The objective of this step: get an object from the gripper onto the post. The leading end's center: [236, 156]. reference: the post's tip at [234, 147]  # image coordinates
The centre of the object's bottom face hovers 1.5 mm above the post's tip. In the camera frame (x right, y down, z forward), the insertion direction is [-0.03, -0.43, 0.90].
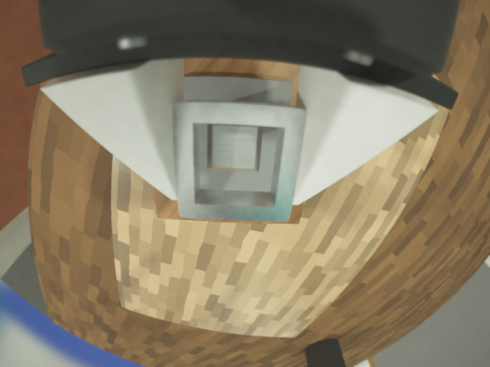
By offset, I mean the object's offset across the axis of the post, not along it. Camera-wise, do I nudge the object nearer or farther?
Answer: nearer
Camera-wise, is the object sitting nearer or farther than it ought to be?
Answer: farther
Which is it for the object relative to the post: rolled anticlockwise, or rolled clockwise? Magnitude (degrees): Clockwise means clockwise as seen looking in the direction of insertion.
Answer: 0°
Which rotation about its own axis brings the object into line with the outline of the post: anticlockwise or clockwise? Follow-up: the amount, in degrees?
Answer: 0°
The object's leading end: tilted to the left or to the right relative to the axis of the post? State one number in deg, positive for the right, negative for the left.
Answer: 0
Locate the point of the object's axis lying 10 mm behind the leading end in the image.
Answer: [236, 167]
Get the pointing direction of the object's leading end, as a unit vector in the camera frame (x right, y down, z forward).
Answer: [-0.03, -0.43, 0.90]
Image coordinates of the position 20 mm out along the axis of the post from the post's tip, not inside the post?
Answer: [233, 169]
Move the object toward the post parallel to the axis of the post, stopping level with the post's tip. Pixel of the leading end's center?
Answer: [236, 155]
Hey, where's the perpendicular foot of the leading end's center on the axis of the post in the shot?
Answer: [234, 148]
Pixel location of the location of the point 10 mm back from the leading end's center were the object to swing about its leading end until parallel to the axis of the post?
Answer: [236, 167]
